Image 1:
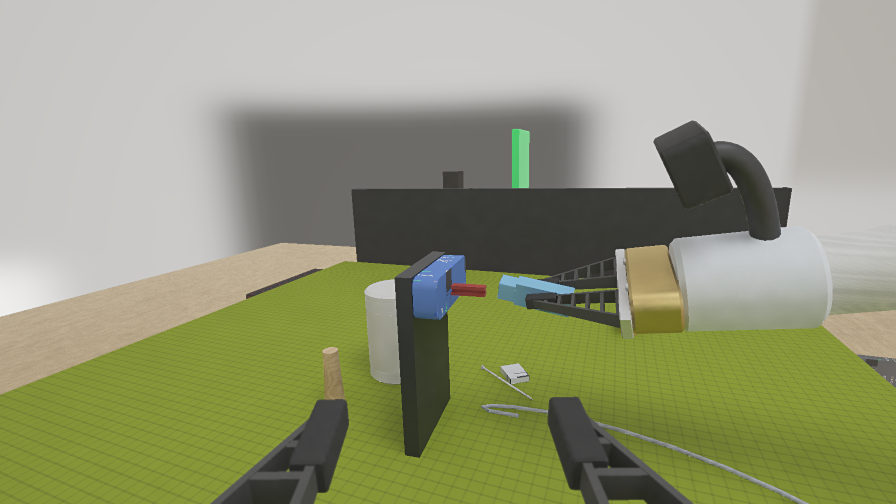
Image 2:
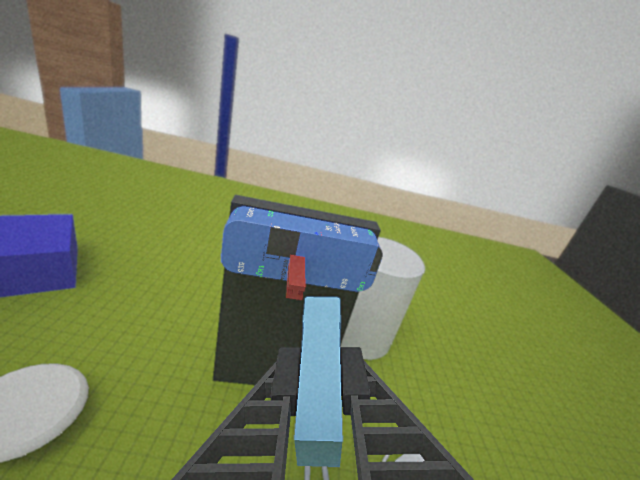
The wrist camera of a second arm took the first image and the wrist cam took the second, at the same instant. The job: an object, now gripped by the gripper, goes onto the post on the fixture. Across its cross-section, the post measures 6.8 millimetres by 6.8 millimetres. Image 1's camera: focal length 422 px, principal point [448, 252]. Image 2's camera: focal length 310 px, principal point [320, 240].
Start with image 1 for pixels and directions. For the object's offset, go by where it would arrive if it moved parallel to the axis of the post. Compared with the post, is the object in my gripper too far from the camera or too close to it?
It's too far from the camera.

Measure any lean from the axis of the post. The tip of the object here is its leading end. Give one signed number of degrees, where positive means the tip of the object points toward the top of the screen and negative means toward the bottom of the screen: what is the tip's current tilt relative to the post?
10

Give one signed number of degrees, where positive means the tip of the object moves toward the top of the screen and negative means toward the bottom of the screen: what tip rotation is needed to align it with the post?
-10

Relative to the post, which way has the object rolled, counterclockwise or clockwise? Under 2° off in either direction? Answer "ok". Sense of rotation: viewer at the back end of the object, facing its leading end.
Counterclockwise

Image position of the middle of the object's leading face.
[500, 286]

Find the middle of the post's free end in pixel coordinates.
[485, 291]

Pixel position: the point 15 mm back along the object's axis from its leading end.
[521, 291]

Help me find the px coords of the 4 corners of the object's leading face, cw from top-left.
[503, 274], [501, 289], [497, 298], [499, 282]

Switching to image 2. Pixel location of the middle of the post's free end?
[295, 292]

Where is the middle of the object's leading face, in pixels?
[322, 308]

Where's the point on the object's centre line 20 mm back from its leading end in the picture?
[321, 354]

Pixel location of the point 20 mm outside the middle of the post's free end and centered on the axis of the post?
[294, 327]

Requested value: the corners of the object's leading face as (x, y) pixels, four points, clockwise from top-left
[305, 296], [339, 297], [338, 319], [306, 319]

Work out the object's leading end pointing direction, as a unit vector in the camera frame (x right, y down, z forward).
[0.03, -0.59, 0.81]

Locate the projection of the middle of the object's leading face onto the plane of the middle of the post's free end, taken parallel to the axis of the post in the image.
[321, 295]

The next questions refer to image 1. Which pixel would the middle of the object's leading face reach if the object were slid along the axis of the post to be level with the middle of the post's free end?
[488, 285]
